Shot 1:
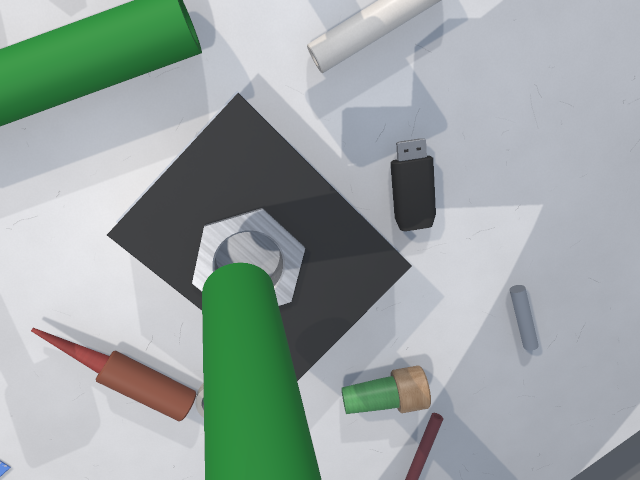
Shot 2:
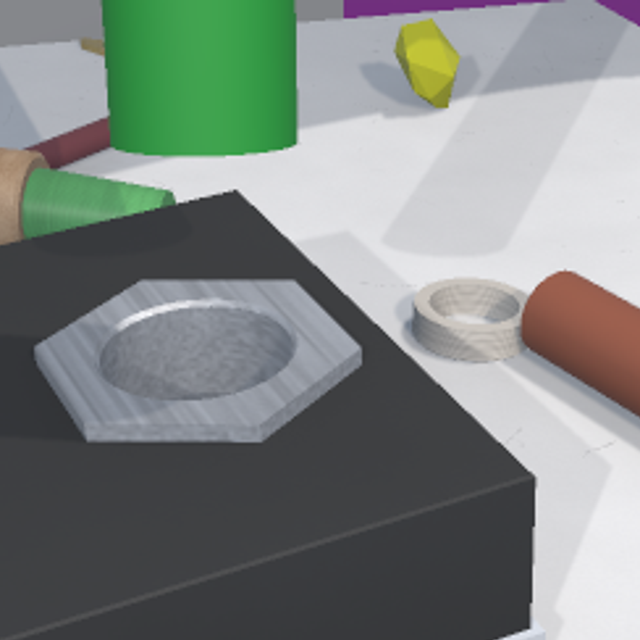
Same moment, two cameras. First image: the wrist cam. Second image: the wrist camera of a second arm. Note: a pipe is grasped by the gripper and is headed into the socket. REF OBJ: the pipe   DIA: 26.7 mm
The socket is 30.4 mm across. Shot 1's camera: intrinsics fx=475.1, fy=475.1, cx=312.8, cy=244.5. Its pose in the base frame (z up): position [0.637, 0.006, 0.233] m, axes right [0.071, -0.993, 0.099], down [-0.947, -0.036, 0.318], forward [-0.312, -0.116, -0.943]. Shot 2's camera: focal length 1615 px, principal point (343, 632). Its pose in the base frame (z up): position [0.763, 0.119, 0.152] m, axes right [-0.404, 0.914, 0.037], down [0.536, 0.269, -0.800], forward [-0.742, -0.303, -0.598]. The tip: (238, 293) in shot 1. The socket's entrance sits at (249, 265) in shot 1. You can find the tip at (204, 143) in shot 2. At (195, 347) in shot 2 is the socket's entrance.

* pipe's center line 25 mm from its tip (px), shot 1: (244, 336)
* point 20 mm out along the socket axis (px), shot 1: (250, 280)
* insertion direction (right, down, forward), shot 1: [-0.16, -0.25, 0.95]
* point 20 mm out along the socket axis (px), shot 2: (181, 228)
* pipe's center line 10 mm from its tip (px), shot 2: (201, 69)
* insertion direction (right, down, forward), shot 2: [0.05, 0.78, 0.63]
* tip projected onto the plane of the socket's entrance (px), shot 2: (226, 351)
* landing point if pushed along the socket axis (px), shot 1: (237, 266)

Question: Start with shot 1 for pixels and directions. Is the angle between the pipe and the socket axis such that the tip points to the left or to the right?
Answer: left

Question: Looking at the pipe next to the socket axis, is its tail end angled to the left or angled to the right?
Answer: right

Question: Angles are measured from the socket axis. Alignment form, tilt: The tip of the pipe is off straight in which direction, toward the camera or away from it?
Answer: The tip is off straight by 15° toward the camera.

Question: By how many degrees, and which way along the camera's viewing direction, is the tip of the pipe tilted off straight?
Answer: 15° toward the camera

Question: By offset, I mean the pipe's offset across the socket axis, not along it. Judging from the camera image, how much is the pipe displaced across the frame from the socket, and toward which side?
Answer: 5.1 mm toward the left

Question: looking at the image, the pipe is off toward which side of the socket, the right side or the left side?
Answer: the left side

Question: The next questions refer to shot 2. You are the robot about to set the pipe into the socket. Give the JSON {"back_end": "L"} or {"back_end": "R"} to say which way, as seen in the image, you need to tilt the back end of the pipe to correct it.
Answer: {"back_end": "L"}

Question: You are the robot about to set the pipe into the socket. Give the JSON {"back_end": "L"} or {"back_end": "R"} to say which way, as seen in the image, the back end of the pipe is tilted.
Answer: {"back_end": "R"}

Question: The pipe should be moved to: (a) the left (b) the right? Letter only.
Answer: a

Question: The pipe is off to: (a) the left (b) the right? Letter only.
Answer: b
